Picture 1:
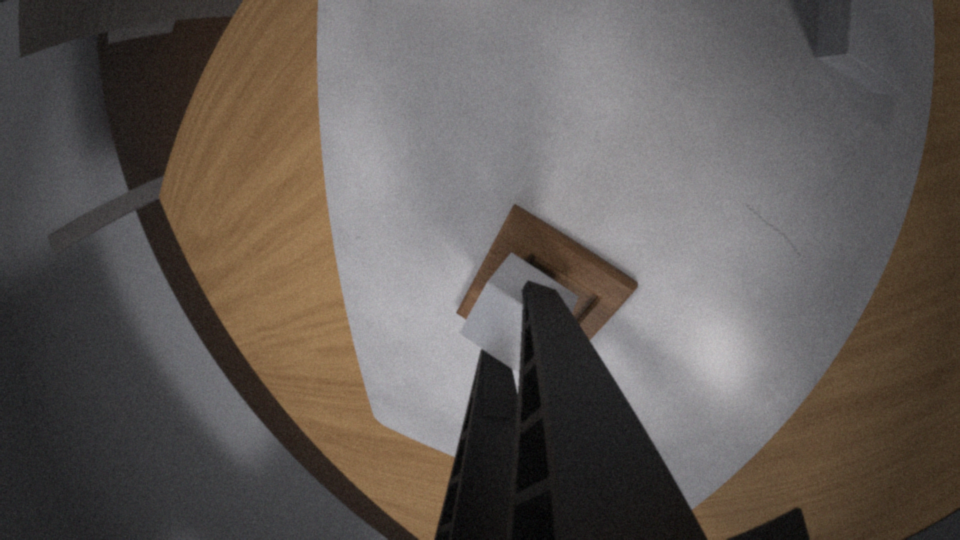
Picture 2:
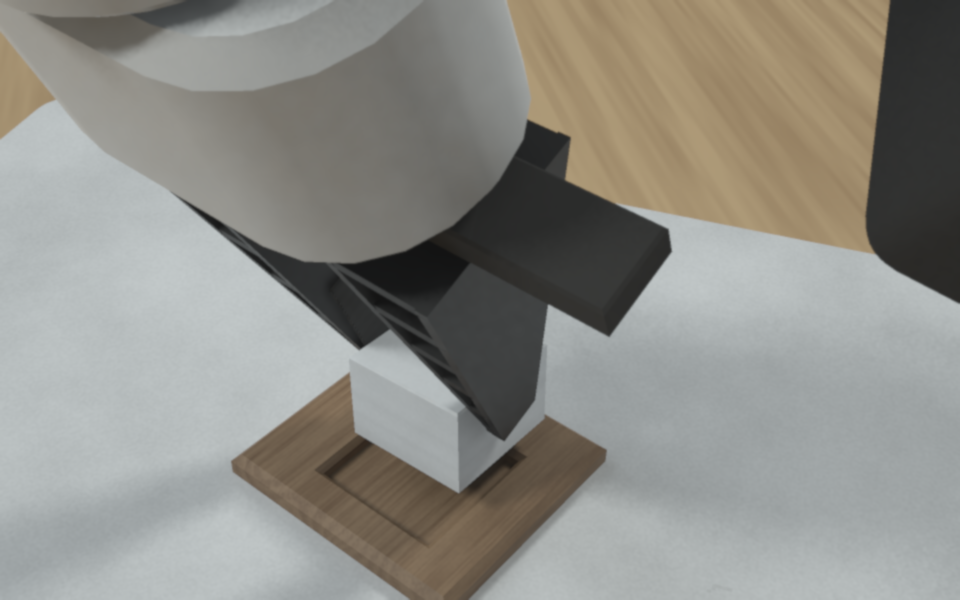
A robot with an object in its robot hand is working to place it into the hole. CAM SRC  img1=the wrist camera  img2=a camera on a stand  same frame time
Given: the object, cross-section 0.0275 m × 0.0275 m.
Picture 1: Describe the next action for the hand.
Swing the object's rear end 3 degrees right and 3 degrees to the near side, pivoting on its leading end. Shift the object 7.0 mm right and 2.6 mm to the far side. Then push it straight in.

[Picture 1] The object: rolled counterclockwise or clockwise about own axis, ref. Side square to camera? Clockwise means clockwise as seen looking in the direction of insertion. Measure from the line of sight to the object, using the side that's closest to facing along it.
Clockwise
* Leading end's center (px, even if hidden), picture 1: (527, 299)
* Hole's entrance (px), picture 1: (546, 303)
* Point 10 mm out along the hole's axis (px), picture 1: (539, 319)
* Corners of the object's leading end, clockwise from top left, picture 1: (512, 253), (577, 296), (540, 339), (484, 301)
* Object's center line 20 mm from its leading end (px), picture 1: (507, 333)
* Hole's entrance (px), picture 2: (421, 463)
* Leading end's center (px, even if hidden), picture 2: (450, 426)
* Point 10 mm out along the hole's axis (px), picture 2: (421, 429)
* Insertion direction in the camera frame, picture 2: [-0.02, 0.77, 0.64]
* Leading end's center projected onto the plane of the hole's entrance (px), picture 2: (450, 446)
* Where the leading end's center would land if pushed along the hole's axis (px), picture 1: (531, 291)
